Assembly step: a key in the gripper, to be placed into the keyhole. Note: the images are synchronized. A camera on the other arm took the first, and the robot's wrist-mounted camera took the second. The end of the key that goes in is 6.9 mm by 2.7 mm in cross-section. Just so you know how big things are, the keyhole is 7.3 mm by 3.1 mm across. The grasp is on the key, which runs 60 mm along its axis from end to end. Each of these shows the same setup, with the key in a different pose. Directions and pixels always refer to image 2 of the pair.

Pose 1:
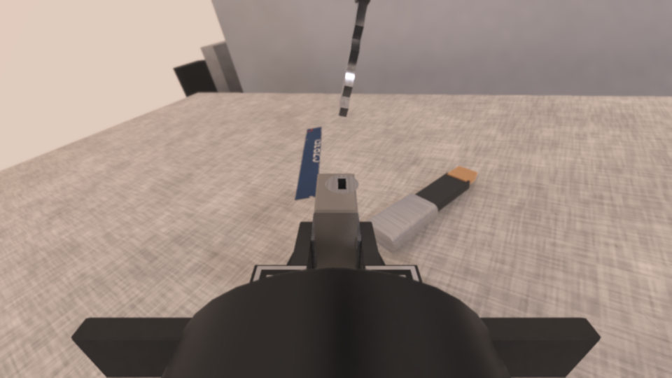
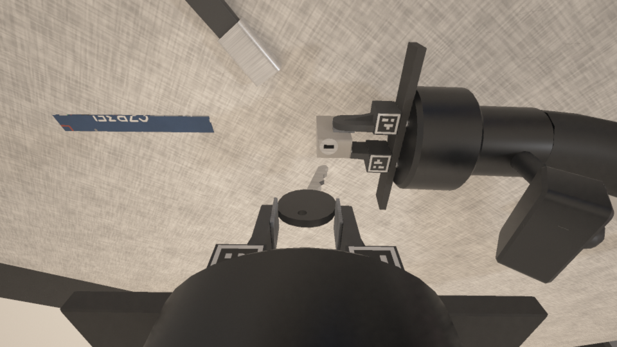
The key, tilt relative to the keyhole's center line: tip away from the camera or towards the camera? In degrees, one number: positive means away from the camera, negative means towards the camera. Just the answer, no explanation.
+12.0
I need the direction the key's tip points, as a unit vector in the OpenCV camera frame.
[0.23, -0.41, 0.88]

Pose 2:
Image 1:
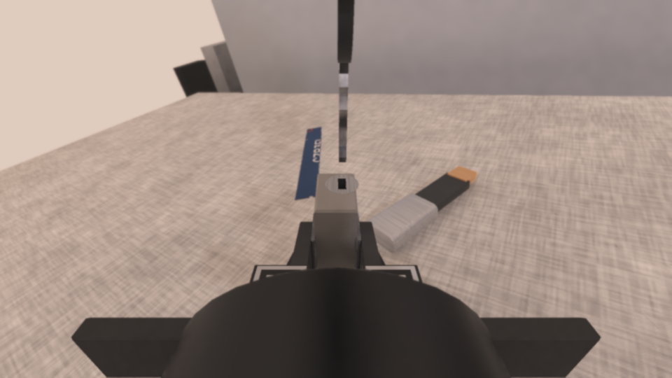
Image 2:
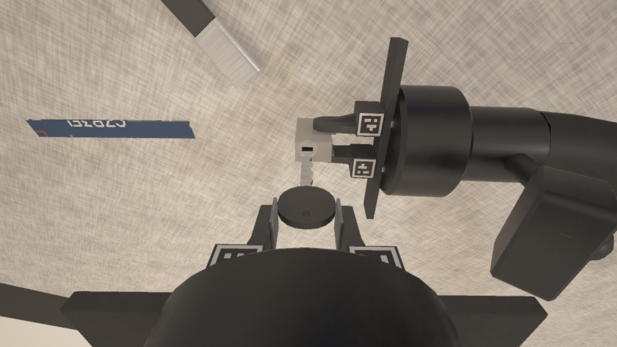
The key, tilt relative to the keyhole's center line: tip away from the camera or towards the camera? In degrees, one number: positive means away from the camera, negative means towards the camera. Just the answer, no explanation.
0.0
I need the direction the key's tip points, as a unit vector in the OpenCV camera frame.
[0.00, -0.54, 0.84]

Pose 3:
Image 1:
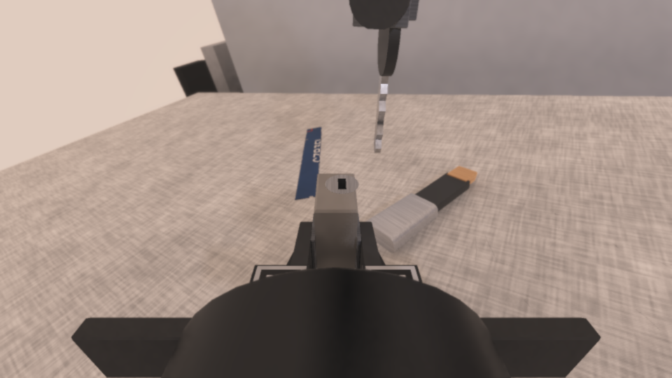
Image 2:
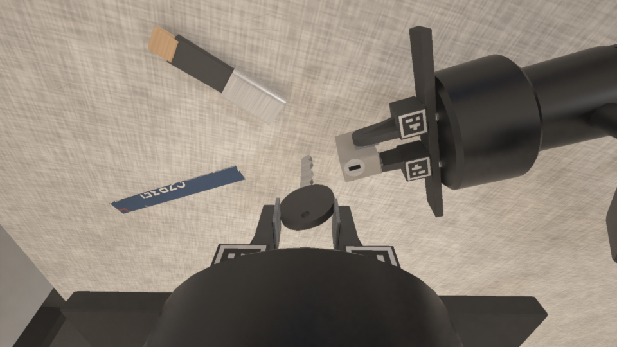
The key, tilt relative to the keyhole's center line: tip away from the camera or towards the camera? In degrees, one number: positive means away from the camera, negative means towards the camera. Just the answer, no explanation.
0.0
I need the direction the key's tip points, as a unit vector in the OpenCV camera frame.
[0.00, -0.53, 0.85]
